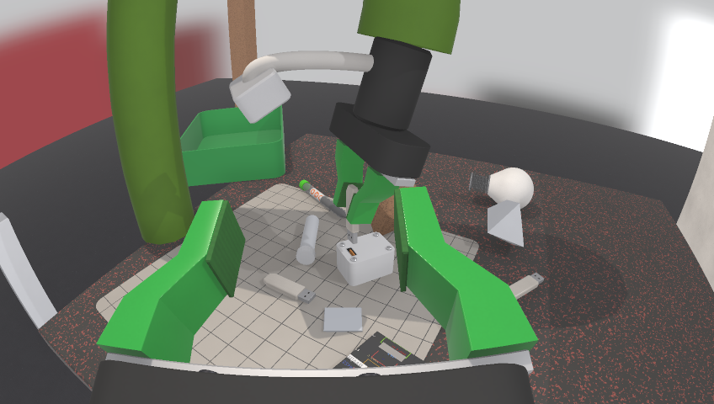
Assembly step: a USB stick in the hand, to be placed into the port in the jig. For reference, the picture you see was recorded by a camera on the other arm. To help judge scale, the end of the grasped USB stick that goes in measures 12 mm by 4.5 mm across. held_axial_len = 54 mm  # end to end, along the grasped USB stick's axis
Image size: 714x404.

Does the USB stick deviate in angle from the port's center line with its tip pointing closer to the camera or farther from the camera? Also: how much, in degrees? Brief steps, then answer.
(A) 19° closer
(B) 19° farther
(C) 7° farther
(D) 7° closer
If it were straight, the USB stick would be seen about 54° from end-on
It's seen about 61° from end-on
Its rear end leans 61 - 54 = 7° farther from the camera, so its tip points closer to the camera
Answer: D
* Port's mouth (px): (351, 251)
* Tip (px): (352, 240)
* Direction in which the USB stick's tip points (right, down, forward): [-0.01, 0.92, 0.39]
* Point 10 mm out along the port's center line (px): (351, 243)
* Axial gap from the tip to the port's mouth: 12.8 mm
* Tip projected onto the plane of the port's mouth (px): (352, 251)
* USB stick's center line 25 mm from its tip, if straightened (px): (352, 218)
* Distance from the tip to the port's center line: 0.7 mm
